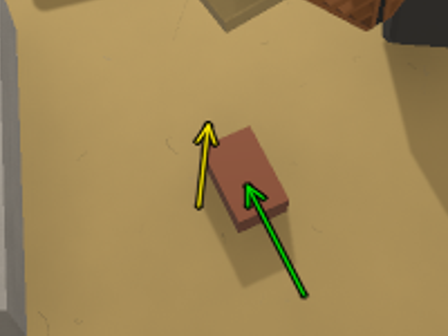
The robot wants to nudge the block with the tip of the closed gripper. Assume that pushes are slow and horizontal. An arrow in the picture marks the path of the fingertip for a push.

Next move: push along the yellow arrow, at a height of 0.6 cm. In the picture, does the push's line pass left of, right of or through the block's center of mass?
Left of it

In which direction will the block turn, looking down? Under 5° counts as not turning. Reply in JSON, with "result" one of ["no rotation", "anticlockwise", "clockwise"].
{"result": "clockwise"}
